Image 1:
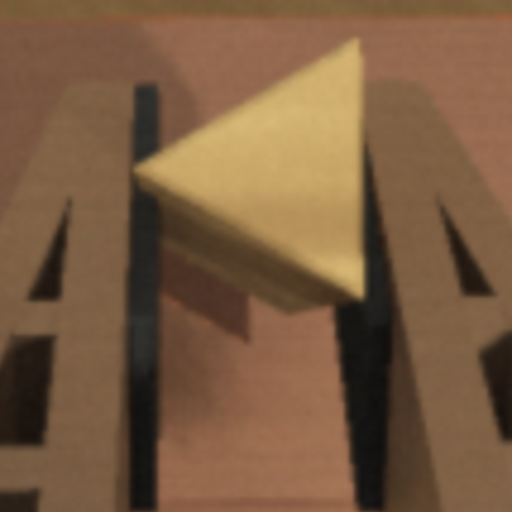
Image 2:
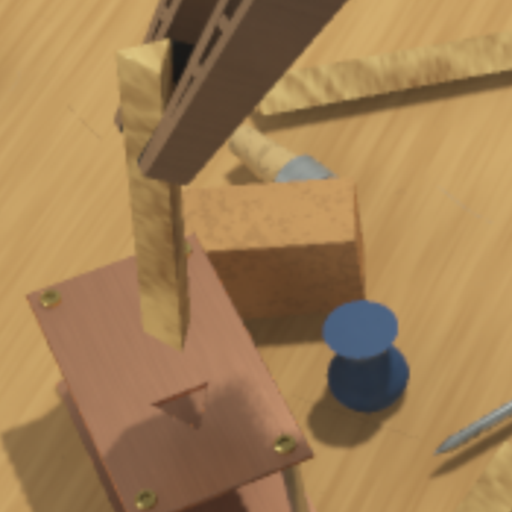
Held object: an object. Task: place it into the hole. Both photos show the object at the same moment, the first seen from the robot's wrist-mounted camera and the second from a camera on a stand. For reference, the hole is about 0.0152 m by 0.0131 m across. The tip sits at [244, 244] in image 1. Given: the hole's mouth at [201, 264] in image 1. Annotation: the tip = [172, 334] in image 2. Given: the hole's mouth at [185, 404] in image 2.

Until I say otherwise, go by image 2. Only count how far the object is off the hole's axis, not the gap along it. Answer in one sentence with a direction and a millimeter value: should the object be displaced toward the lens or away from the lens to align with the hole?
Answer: It should be displaced 3.8 mm toward the lens.
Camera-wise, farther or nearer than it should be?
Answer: Farther
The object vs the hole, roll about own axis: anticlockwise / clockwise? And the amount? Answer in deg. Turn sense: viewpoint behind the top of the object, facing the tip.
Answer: 0 degrees
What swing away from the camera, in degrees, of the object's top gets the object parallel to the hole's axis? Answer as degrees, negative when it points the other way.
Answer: -1
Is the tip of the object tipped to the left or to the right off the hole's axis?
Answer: left
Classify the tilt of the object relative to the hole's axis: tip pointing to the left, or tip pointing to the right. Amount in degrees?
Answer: 7 degrees left
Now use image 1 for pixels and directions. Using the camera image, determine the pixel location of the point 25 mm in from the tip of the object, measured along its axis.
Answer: [251, 231]
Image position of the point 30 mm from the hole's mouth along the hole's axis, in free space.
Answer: [204, 209]
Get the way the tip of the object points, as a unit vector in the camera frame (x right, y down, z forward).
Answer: [0.00, 0.06, 1.00]
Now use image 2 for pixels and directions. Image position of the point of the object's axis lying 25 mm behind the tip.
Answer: [166, 262]
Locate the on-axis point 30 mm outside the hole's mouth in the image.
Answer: [165, 328]
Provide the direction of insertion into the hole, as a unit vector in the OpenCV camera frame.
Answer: [0.00, 0.61, 0.79]
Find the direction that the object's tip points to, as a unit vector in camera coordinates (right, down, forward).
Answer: [-0.11, 0.65, 0.75]
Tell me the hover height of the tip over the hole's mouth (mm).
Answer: 22.9
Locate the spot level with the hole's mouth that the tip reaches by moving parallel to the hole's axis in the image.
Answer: [187, 392]
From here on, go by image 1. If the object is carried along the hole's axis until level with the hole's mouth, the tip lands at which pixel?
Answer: [238, 282]
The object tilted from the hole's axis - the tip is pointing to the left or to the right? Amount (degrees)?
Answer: 0 degrees
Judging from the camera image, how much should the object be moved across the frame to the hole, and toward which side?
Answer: 3.5 mm toward the left
